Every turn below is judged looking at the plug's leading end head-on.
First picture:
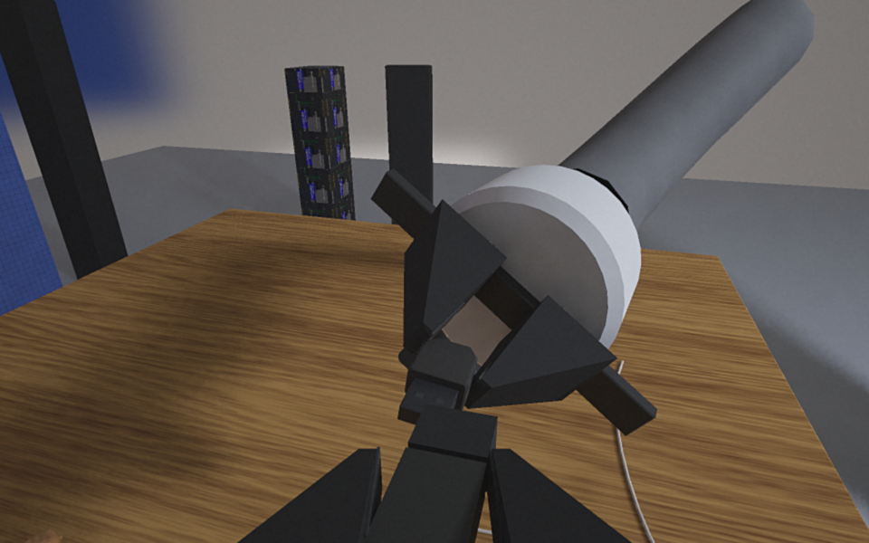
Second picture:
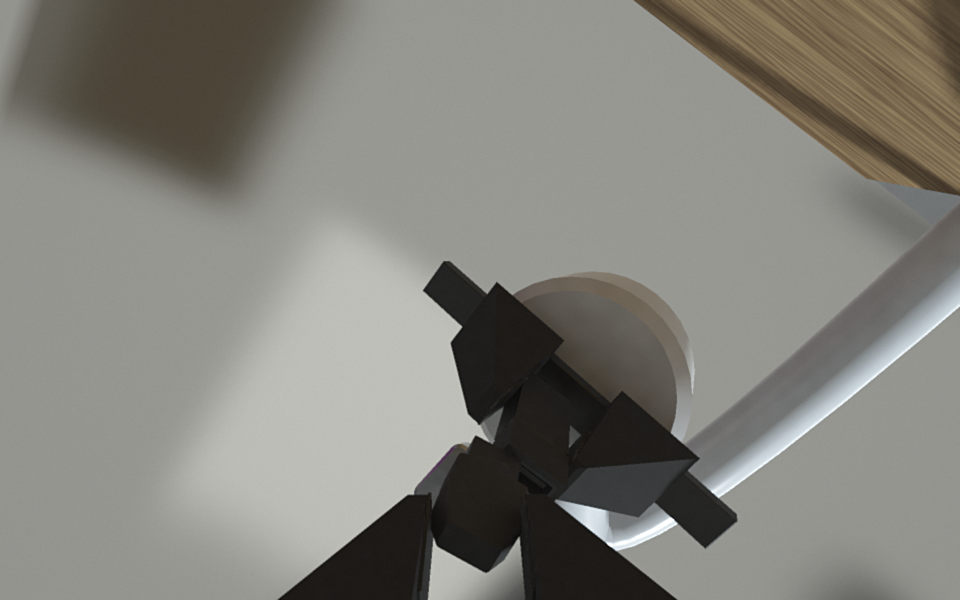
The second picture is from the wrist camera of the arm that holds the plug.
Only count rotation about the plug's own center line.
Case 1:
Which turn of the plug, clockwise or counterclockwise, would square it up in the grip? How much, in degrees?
26° clockwise
